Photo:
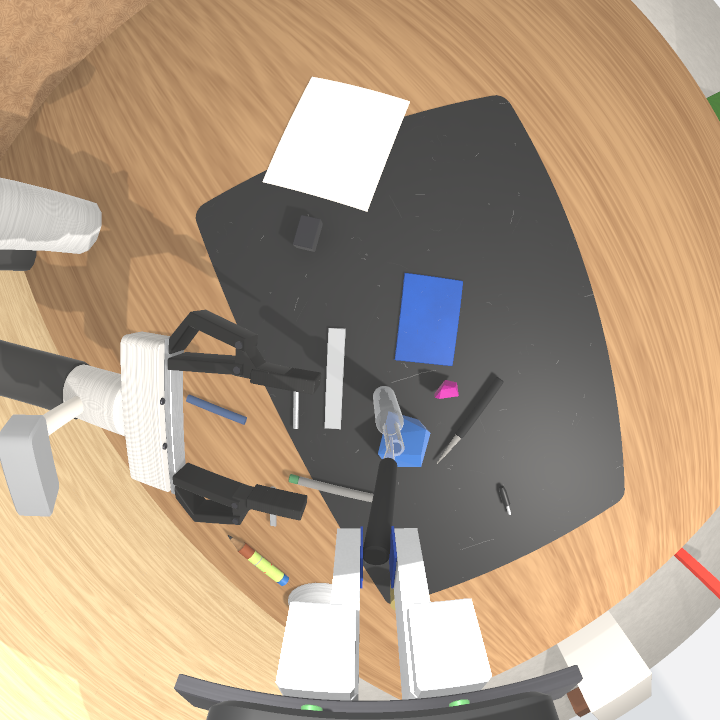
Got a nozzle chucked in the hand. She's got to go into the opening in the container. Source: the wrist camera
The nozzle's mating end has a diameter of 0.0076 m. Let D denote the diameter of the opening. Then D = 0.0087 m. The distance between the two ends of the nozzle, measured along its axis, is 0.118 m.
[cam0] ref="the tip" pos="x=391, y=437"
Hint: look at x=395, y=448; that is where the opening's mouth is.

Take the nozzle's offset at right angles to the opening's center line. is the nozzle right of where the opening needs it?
no

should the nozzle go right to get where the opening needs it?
yes
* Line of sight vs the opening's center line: 25°
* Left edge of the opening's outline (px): x=389, y=449

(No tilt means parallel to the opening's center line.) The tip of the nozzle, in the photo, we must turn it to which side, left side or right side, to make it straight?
left

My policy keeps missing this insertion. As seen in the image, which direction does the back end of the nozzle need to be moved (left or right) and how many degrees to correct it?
Right, 7 degrees
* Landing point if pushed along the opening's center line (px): x=391, y=436
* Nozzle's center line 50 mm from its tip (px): x=387, y=472
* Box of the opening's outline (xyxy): [389, 442, 401, 453]
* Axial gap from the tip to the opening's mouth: 2.0 mm
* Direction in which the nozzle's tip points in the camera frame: [0.13, -0.18, 0.98]

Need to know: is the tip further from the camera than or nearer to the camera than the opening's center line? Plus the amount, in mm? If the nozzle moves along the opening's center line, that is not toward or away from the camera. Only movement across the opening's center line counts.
Nearer, 9.2 mm

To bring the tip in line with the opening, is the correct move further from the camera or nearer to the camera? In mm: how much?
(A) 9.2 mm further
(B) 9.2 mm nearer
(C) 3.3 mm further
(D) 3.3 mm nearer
A
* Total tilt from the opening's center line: 7°
